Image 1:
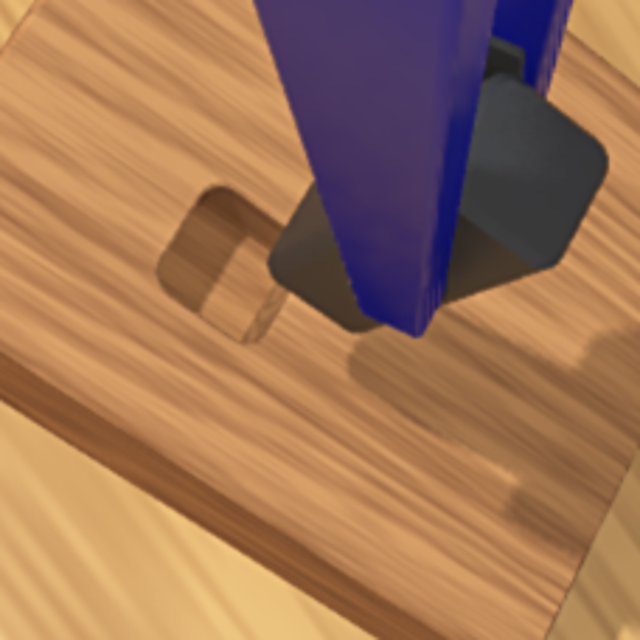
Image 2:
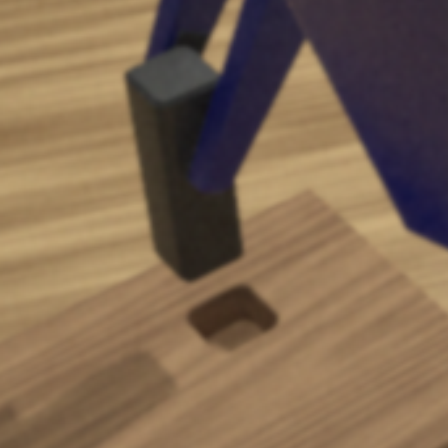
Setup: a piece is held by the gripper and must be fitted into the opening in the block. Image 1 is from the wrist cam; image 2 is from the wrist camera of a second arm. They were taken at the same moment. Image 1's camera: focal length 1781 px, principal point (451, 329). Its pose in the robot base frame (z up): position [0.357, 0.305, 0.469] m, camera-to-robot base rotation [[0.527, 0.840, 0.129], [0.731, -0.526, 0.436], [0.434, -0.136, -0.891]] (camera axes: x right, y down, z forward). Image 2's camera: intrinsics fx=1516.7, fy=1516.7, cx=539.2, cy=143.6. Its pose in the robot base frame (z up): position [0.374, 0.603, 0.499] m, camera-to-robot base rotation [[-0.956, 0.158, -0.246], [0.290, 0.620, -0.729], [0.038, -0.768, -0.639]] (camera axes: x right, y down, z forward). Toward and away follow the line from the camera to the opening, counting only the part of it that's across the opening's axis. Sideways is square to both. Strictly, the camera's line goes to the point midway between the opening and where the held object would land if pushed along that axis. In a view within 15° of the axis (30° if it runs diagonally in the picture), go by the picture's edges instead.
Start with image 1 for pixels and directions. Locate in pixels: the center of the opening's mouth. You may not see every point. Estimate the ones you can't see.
(235, 263)

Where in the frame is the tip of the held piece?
(339, 256)

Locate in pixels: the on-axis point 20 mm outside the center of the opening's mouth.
(296, 232)

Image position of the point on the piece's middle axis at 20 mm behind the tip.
(416, 220)

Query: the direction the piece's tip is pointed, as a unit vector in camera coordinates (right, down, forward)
[-0.43, 0.14, 0.89]

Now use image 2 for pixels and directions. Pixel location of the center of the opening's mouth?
(232, 317)

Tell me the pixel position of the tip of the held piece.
(199, 253)

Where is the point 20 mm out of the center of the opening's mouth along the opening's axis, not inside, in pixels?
(222, 246)

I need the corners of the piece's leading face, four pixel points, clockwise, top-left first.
(156, 250), (209, 224), (243, 257), (188, 284)

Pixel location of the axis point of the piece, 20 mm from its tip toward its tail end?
(188, 175)

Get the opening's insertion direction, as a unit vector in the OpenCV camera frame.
[-0.04, 0.77, 0.64]

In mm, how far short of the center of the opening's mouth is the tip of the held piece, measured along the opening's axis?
21.1 mm

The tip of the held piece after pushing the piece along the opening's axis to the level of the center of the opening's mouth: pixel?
(210, 329)

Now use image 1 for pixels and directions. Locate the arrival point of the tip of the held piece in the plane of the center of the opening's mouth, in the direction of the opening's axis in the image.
(271, 286)

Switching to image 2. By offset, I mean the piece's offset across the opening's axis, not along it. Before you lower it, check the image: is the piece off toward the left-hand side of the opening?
Yes

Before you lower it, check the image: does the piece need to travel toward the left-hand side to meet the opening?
No

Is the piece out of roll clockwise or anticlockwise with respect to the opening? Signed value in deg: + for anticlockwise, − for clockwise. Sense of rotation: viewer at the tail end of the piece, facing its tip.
0.0

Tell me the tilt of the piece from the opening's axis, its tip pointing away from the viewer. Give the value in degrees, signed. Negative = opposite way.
0.0

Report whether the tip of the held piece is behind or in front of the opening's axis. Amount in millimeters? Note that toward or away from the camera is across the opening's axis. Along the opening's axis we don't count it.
2.4 mm in front

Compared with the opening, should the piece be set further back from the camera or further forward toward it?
Further back
